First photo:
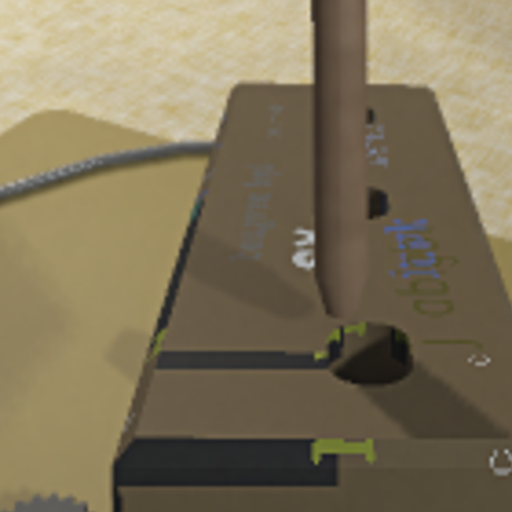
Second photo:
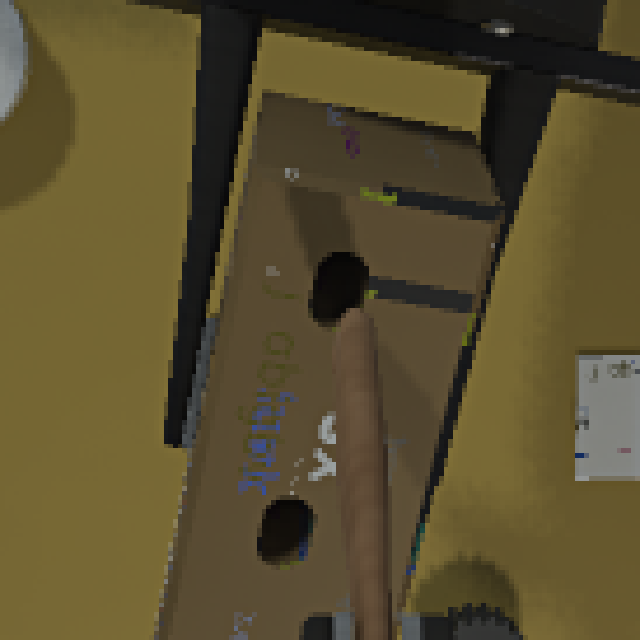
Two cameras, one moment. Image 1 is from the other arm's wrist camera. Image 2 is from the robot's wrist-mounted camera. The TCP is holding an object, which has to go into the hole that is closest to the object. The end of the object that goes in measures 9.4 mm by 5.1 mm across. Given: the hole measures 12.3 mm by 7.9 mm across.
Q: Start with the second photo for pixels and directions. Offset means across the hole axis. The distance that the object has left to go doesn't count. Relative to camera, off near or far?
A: Far

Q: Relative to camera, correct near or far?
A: Near

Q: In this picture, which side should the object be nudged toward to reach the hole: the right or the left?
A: It should be nudged toward the left.

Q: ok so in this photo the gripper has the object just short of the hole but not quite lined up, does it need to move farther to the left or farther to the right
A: farther to the left

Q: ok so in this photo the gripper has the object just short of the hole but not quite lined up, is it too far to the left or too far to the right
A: too far to the right

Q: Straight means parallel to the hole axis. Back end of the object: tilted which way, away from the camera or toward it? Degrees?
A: Away from the camera, 5°
